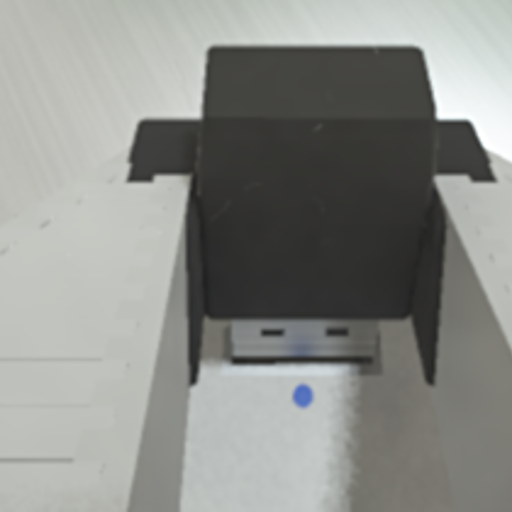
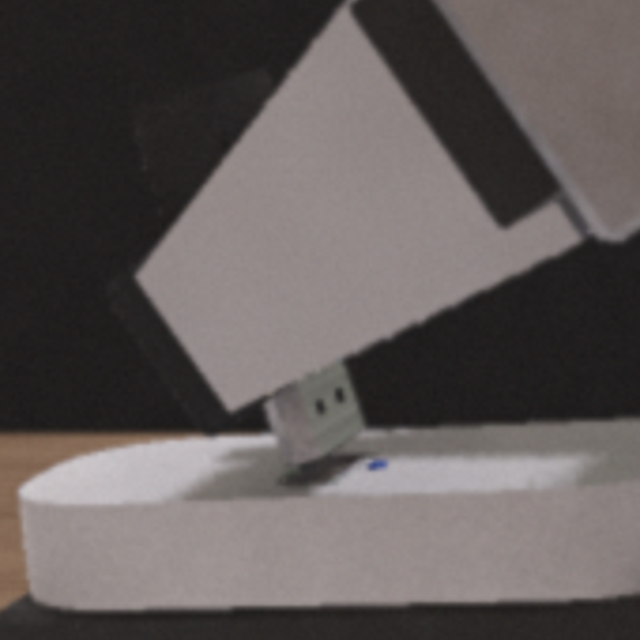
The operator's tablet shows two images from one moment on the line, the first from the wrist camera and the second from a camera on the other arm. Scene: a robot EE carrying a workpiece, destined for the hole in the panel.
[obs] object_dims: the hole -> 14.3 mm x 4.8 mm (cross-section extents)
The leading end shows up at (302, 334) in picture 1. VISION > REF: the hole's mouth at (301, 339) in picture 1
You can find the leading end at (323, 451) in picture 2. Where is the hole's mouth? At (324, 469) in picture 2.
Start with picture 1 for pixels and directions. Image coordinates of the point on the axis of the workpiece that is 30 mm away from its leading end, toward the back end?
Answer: (314, 127)

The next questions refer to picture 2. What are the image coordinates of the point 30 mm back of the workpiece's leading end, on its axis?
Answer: (218, 145)

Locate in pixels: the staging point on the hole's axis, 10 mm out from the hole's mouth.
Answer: (314, 364)

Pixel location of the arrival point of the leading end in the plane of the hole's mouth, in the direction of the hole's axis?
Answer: (325, 469)

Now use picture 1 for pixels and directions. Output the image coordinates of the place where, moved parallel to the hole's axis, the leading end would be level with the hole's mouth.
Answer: (301, 340)

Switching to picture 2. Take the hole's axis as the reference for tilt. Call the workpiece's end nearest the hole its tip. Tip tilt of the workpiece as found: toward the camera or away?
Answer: As found, the tip is tilted 5° toward the camera.

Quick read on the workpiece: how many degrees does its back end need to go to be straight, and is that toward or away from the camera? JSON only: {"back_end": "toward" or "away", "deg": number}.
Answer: {"back_end": "toward", "deg": 5}

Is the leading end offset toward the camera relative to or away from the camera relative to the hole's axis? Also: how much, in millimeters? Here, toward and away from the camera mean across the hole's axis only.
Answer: 0 mm

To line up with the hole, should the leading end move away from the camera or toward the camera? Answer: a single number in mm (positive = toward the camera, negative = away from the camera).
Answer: 0

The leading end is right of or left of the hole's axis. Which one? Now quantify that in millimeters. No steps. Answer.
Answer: 0 mm

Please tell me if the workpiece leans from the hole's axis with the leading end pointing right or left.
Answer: right
